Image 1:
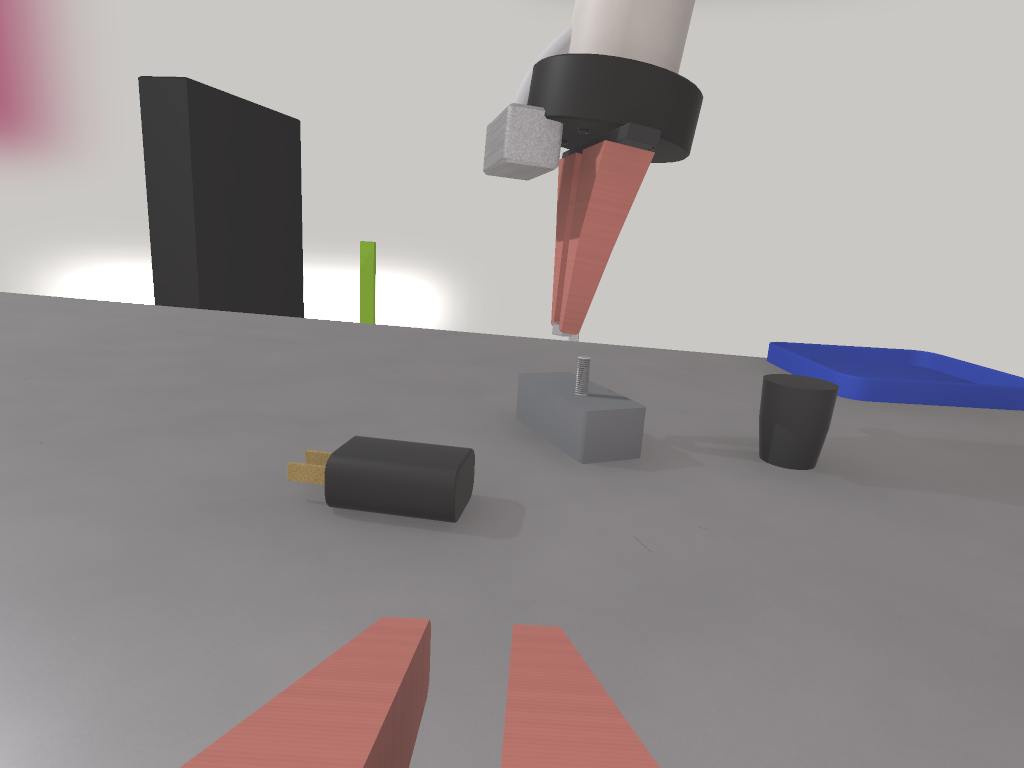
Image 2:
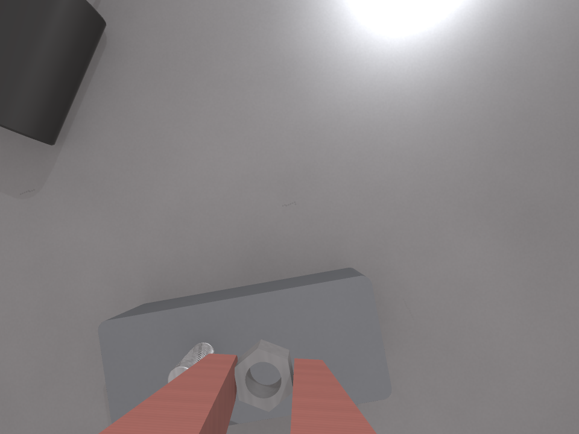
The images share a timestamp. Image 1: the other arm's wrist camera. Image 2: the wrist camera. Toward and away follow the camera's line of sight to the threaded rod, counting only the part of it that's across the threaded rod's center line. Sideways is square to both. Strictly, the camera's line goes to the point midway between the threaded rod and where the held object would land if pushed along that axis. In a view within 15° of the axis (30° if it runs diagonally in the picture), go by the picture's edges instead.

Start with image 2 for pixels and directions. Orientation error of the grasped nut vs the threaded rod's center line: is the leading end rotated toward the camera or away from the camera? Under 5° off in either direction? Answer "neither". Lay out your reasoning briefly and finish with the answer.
Leading end at (266, 368)
10 mm back along its center line: (259, 393)
If it were straight, that would be at (260, 390)
The difference has a component of 2.9 px away from the camera
At about 6.35 px/mm, that's 2.9 / 6.35 = 0.5 mm
Its back end leans asin(0.5 / 10) = 3° that way, so its leading end points toward the camera
So: neither

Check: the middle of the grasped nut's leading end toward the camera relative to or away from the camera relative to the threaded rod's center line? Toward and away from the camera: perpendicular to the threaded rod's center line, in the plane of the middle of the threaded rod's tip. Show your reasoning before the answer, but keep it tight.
Image 2: leading end at (266, 368), threaded rod at (181, 380)
Image 1: leading end at (562, 334), threaded rod at (584, 357)
Let g be the gap along the axis, d the offset away from image 2's camera, and s the offset to the right in image 2
s ≈ 13.3 mm
In image 2 it looks -10.8 mm out along the axis: 0.45 g + 0.88 d - 0.15 s = -10.8
In image 1 it looks 9.8 mm out along the axis: 0.98 g - 0.03 d + 0.18 s = 9.8
Solving: g = 7.1 mm, d = -13.7 mm
So: toward

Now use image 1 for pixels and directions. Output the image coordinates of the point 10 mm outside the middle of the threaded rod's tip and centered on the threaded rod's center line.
(586, 335)

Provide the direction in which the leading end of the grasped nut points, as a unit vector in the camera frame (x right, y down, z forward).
[-0.10, 0.97, 0.24]

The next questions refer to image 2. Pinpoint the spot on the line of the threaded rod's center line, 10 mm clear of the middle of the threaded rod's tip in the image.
(162, 403)

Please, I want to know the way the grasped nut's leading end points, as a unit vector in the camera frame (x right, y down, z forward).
[0.05, 0.01, 1.00]

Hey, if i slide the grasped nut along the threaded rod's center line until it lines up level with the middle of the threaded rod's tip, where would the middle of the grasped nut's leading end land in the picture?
(269, 355)

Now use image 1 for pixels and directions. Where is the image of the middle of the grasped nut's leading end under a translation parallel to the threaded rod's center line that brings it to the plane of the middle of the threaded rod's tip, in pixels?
(561, 349)

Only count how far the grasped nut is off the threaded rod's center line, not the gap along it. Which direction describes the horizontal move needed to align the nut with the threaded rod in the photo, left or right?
Right

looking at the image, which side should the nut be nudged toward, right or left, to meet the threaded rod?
right

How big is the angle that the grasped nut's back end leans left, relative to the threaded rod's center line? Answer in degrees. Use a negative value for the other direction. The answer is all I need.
-3
